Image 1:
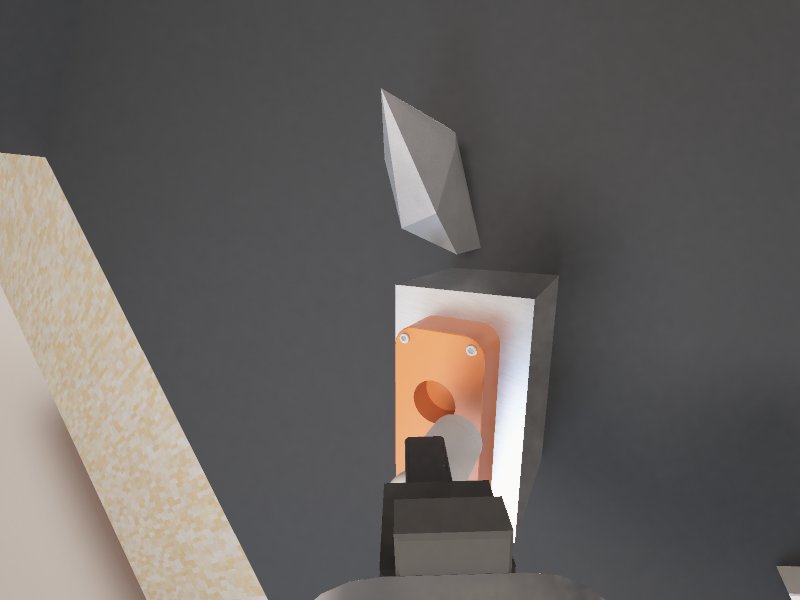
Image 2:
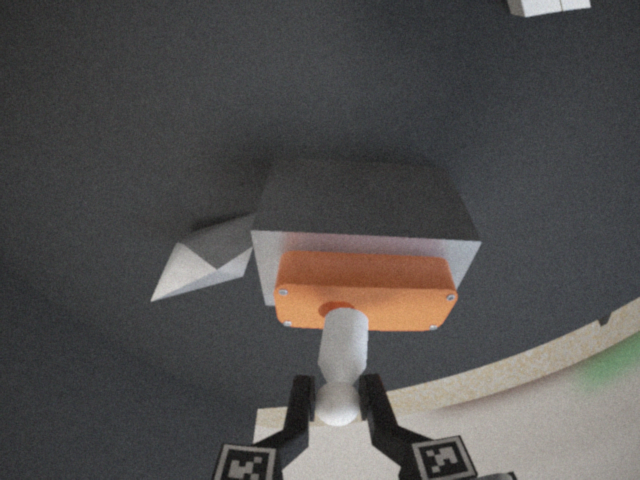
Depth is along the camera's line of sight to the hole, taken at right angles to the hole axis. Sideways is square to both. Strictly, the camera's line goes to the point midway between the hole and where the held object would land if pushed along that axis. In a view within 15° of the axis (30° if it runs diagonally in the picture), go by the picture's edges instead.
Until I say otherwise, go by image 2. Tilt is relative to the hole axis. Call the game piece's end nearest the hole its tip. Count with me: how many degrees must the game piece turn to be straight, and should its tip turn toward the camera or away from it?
5 degrees, toward the camera.
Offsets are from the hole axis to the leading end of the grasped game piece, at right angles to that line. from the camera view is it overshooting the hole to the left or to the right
to the right
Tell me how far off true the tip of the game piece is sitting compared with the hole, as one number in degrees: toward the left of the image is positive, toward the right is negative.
-5°
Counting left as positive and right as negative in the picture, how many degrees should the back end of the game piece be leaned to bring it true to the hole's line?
-5°
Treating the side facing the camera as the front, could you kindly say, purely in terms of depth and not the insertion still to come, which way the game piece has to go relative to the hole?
Toward the back
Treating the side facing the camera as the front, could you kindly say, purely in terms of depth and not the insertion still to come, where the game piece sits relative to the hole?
In front of it
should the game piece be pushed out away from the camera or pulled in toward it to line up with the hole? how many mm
pushed out away from the camera, 17 mm
